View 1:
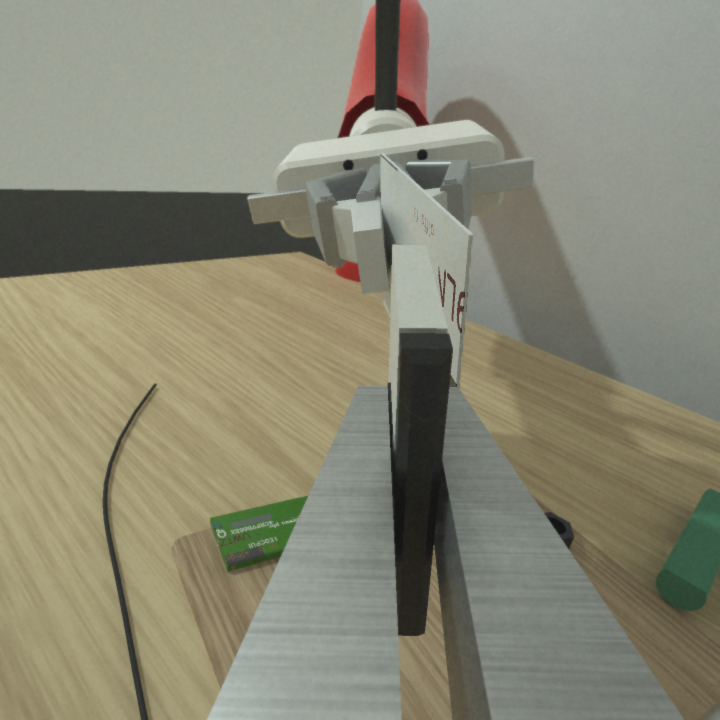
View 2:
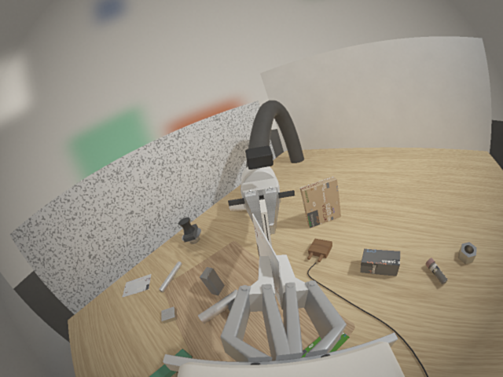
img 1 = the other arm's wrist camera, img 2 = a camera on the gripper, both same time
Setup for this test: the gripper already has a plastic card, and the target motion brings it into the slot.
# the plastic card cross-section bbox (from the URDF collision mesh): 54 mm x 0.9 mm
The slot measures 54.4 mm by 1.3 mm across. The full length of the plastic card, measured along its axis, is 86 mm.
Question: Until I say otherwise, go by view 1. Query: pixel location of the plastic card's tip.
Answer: [461, 353]
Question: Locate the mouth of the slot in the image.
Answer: [403, 375]
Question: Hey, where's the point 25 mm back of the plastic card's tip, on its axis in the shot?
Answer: [429, 304]
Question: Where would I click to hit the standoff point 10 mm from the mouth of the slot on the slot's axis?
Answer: [401, 353]
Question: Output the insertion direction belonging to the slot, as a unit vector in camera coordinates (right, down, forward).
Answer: [-0.03, 0.51, -0.86]
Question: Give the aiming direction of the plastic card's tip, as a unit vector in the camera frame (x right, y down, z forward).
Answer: [0.17, 0.52, -0.84]
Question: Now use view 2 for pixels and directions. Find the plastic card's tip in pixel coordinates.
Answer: [255, 235]
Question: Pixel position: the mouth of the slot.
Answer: [267, 235]
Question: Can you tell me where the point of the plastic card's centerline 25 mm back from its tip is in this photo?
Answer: [261, 247]
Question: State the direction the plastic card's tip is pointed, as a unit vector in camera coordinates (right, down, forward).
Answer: [-0.20, -0.26, 0.95]
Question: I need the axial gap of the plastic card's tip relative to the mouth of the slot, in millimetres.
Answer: 2.9
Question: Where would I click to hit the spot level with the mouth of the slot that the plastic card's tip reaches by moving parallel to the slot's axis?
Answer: [255, 234]
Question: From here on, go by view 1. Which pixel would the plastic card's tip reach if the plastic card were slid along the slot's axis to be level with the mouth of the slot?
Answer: [462, 359]
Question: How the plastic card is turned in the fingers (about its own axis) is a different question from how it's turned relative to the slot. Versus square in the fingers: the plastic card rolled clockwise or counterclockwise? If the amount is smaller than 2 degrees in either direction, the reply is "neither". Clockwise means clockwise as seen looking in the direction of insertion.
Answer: counterclockwise
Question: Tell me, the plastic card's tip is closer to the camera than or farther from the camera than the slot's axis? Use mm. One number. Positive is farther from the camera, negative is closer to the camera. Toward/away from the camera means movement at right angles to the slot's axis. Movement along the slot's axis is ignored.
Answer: -1.3
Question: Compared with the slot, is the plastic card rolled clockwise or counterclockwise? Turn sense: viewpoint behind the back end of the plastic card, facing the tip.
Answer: clockwise
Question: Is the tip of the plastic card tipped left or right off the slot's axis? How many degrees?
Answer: 11 degrees right
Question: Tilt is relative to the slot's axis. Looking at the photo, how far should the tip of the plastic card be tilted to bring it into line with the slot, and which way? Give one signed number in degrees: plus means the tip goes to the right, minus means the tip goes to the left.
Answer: -11°
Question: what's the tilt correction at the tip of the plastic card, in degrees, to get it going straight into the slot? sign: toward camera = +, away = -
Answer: +4°
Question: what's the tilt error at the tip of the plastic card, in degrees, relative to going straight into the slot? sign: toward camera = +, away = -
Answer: -4°
